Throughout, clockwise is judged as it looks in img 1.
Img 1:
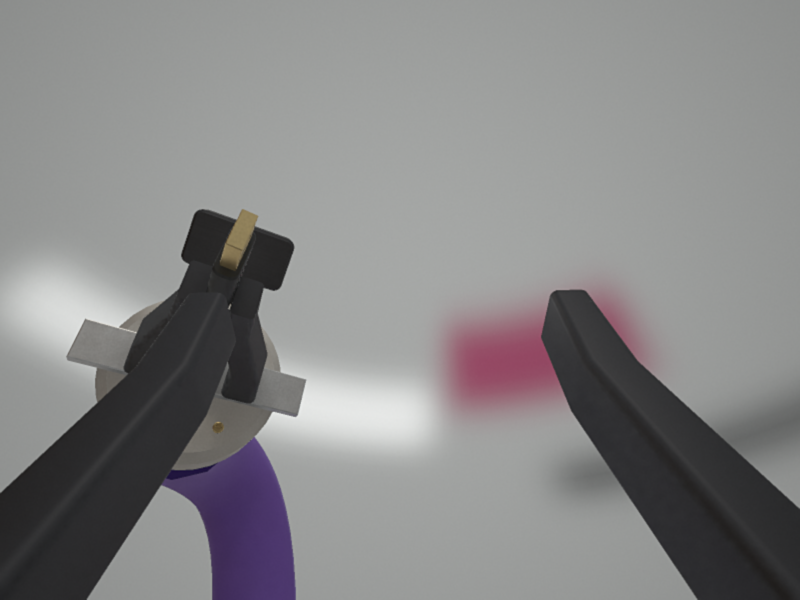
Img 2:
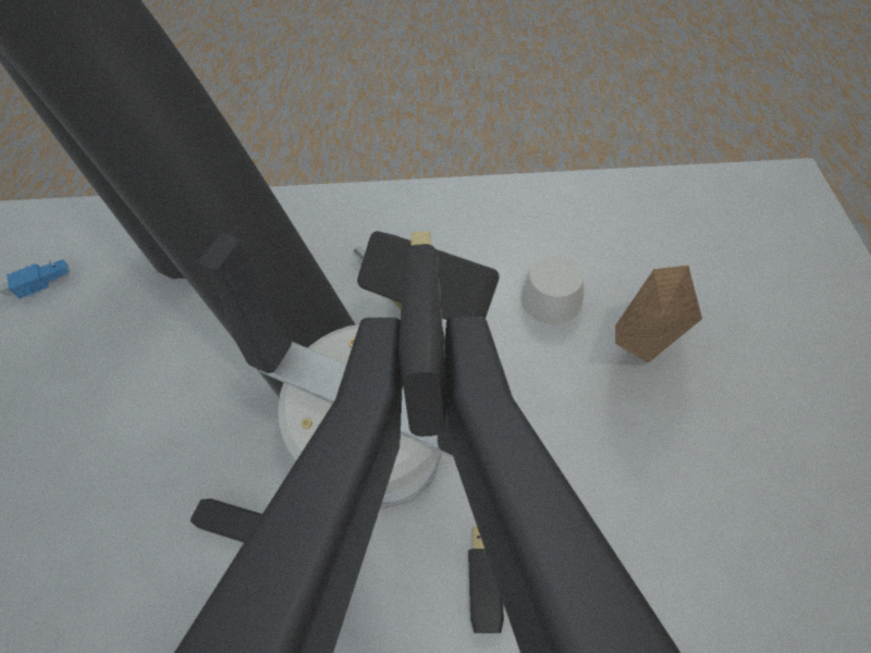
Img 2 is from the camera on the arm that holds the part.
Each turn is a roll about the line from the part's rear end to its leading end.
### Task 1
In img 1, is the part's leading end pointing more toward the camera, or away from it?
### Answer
Toward
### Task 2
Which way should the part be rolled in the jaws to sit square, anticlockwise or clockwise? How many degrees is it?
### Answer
4° anticlockwise
